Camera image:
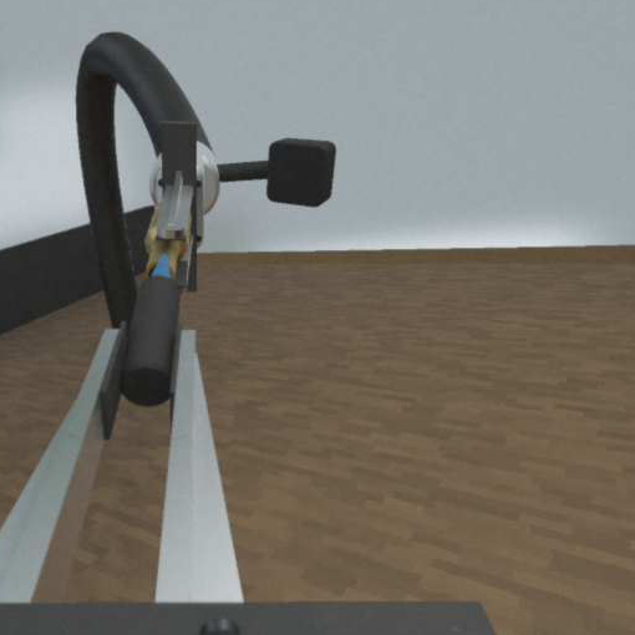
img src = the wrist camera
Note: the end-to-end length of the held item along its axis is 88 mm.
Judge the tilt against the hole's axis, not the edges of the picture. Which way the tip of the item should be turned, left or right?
It should be turned to the right.
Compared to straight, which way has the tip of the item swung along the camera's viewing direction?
Toward the camera
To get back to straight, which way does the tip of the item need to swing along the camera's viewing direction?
Away from the camera
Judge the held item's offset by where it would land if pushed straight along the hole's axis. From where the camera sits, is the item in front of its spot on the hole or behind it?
in front
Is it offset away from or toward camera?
Toward
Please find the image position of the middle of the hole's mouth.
(159, 275)
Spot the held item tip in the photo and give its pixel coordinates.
(164, 255)
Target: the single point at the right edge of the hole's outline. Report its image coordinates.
(171, 278)
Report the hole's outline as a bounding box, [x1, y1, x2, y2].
[148, 265, 171, 286]
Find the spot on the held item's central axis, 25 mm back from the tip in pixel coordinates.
(160, 281)
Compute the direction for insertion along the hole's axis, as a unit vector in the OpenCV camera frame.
[-0.02, -0.46, 0.89]
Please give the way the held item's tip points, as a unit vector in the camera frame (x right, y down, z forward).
[-0.04, -0.50, 0.87]
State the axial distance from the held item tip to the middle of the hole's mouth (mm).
17.2
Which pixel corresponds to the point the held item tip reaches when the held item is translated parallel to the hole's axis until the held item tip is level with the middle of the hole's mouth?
(167, 241)
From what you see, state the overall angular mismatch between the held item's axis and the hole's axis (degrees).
2.8
